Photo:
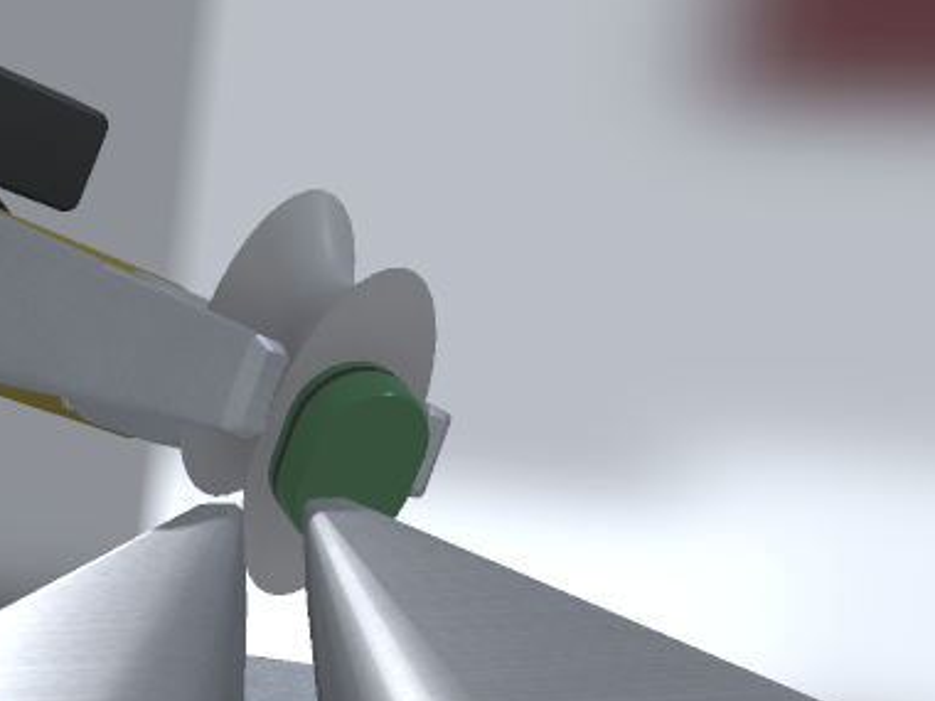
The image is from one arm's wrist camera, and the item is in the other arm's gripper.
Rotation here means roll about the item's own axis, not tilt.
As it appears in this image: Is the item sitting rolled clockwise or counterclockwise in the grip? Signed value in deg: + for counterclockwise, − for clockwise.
+13
